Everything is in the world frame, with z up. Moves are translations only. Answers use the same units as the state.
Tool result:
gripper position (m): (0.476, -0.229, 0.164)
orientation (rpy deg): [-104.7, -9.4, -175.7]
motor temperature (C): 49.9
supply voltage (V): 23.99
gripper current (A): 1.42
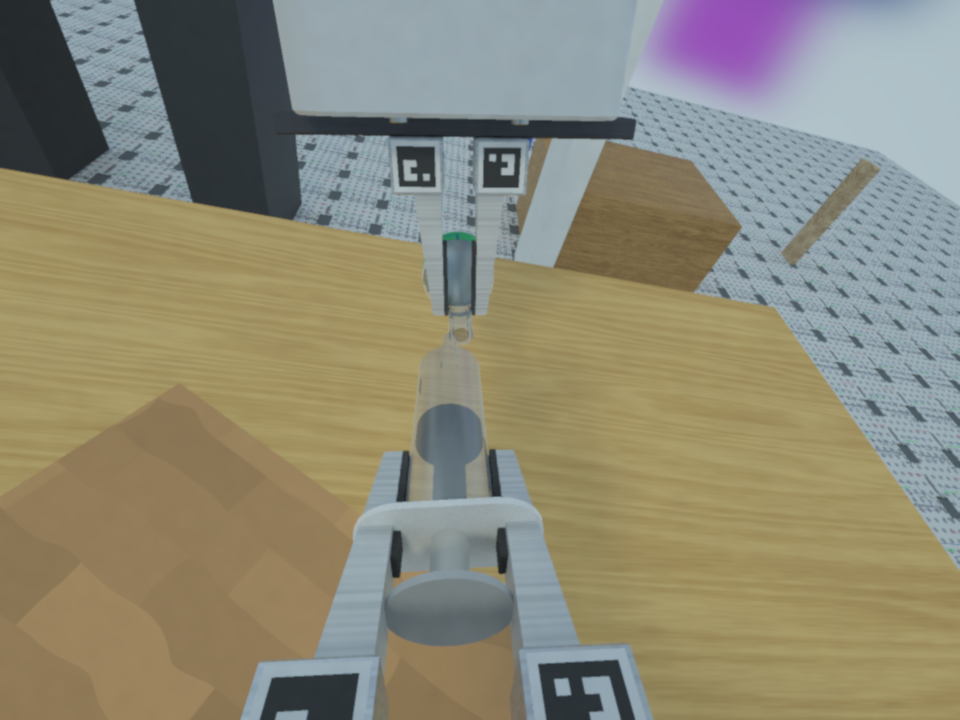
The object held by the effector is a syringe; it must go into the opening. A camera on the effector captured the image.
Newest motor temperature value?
49.9 C

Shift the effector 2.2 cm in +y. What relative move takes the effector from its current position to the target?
(0.000, 0.022, 0.000)
